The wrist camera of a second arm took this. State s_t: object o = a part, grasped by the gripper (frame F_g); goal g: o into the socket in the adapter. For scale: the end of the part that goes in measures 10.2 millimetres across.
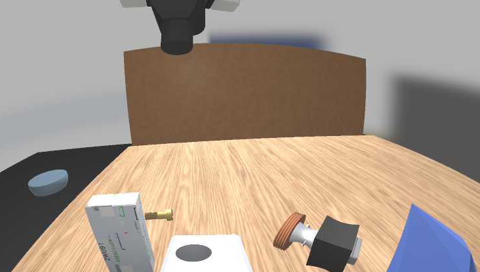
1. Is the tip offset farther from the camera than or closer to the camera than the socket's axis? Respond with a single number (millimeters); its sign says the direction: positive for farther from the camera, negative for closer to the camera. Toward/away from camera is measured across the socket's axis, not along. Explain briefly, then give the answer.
Tip at (176, 48), socket at (193, 252)
Gap along the axis ≈ 64.5 mm
Pushed straight in, it lands at (181, 250)
Its miss has a component of 2.7 px farther from the camera
Scale that way ≈ 1.47 px/mm
Offset = 2.7 / 1.47 = 1.8 mm
Answer: 1.8
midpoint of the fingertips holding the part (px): (179, 2)
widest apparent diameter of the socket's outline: 36 px
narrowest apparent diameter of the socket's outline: 17 px
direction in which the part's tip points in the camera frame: [0.01, 1.00, 0.01]
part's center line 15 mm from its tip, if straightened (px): (177, 10)
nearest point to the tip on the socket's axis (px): (189, 45)
